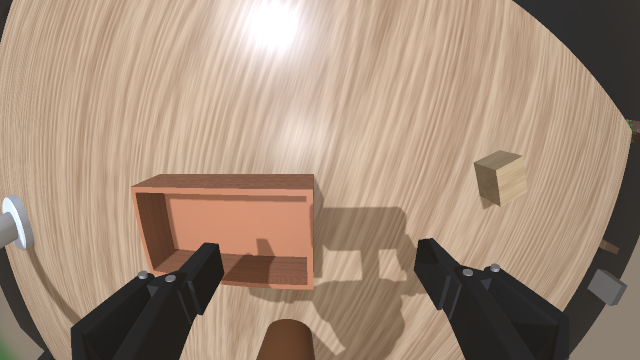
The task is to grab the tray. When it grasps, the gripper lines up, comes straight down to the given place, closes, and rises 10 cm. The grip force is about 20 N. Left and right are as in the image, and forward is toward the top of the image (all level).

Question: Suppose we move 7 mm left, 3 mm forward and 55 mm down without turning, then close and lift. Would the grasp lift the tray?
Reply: Yes

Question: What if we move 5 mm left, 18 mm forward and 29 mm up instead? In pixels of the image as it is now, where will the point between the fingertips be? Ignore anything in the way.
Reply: (307, 259)

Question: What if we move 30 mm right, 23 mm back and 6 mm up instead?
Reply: (373, 300)

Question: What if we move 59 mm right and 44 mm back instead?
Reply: (413, 314)

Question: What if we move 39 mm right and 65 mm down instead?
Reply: (370, 214)

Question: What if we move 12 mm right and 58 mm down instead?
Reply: (334, 217)

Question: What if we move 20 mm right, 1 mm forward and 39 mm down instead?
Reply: (348, 227)

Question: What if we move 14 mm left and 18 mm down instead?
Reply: (294, 244)

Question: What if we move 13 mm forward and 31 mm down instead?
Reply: (318, 215)
